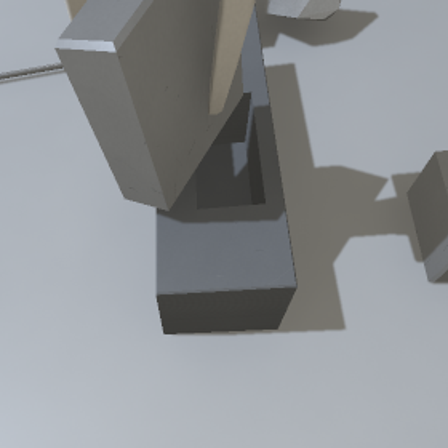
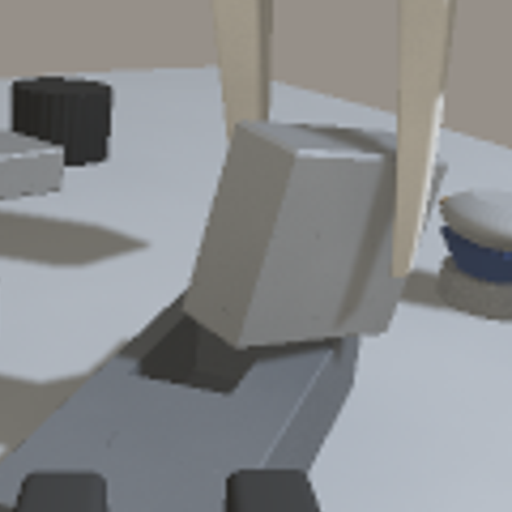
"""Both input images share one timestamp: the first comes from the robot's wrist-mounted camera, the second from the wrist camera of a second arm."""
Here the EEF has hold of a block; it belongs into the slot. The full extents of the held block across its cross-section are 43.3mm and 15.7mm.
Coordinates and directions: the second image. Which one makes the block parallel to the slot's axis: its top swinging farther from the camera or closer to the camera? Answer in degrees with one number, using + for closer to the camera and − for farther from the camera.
-2
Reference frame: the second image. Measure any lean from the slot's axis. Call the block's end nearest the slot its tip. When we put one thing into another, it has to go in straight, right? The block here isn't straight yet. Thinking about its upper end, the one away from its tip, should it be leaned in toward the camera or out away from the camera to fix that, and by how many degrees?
Out away from the camera, 2 degrees.
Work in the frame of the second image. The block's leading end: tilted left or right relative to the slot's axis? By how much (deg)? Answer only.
10° left
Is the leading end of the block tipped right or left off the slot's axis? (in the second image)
Left
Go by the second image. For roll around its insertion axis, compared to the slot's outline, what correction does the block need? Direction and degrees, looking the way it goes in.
Counterclockwise 32°
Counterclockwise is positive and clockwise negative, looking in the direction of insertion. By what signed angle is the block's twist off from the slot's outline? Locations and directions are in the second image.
-32°
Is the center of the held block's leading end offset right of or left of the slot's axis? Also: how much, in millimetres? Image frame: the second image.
13.7 mm right
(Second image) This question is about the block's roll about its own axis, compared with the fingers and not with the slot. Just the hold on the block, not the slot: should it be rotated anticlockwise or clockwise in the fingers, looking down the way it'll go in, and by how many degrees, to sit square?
Anticlockwise, 32°
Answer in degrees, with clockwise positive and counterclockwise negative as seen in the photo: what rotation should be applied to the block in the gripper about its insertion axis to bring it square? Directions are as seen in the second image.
-32°
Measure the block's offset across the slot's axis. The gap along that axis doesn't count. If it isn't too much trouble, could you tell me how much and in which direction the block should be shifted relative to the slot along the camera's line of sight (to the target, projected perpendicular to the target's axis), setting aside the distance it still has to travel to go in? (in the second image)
2.8 mm toward the camera
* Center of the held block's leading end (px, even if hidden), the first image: (184, 149)
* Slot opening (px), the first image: (226, 147)
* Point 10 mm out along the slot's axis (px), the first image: (228, 112)
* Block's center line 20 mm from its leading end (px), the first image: (167, 73)
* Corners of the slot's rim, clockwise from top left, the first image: (192, 98), (251, 92), (265, 203), (197, 209)
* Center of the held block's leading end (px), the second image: (288, 324)
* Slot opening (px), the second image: (214, 342)
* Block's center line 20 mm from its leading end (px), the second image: (318, 231)
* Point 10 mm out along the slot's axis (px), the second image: (220, 294)
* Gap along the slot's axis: 4.7 mm
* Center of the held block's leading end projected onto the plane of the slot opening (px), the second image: (285, 346)
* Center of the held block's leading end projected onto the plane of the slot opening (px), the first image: (185, 164)
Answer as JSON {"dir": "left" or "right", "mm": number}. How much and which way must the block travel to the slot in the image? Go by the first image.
{"dir": "right", "mm": 12.4}
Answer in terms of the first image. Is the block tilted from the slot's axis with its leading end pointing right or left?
Right
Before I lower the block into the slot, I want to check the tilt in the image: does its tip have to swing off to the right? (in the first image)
No
